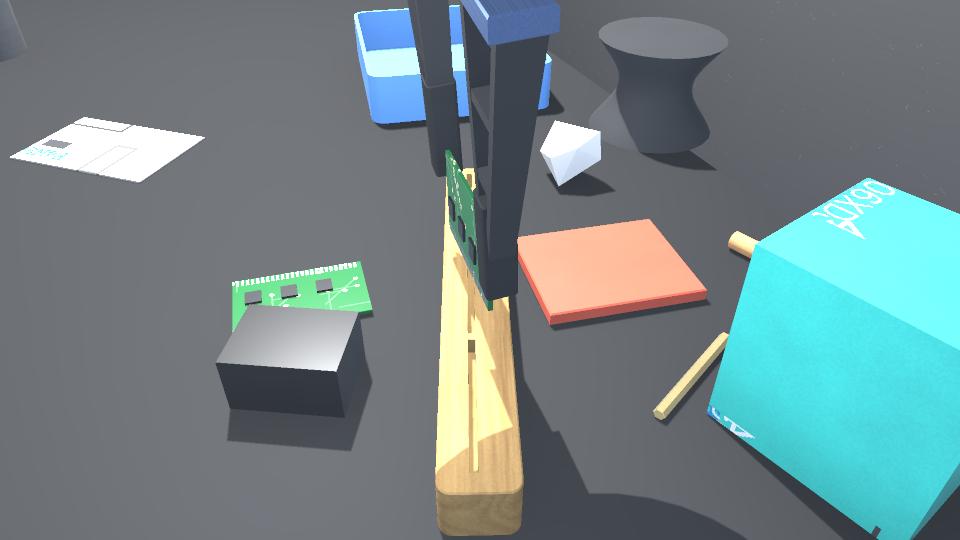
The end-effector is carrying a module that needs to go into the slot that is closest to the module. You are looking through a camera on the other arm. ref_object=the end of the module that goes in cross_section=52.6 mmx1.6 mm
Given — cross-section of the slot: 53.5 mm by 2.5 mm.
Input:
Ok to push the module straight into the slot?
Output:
Not yet. Roll the module 15° clockwise, as seen from its top. Then guide it straight in.
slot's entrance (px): (470, 284)
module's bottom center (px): (469, 265)
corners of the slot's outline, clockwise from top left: (466, 243), (473, 243), (475, 333), (467, 333)
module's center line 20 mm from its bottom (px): (467, 219)
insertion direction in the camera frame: [0.00, 0.80, 0.60]
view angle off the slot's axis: 52°
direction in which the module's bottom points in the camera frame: [0.02, 0.80, 0.61]
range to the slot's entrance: 25.5 cm
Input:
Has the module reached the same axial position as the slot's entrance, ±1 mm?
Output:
no
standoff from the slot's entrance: 8.6 mm
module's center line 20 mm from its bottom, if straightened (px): (468, 219)
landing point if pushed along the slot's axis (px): (469, 284)
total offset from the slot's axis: 0.4 mm
